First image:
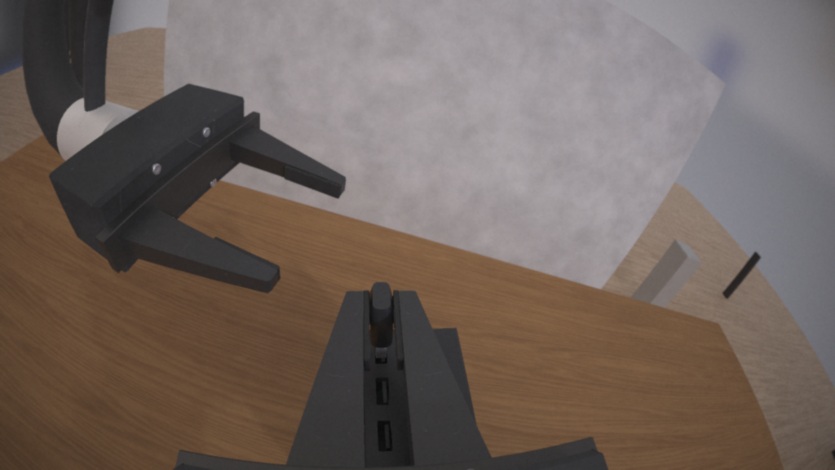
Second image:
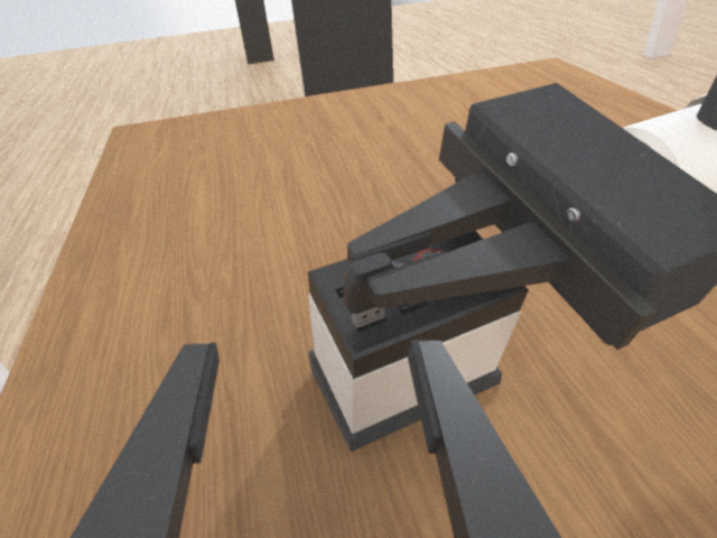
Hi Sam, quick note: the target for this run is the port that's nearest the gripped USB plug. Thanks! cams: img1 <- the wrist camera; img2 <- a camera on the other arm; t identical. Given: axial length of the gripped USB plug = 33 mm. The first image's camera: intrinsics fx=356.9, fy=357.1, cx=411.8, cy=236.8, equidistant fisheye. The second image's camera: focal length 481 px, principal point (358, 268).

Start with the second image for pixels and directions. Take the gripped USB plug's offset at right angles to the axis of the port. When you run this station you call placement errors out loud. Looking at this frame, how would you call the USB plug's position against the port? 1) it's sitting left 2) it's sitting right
1
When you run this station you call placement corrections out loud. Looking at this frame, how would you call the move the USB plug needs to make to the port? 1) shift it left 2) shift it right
2
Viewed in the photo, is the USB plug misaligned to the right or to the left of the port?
Left
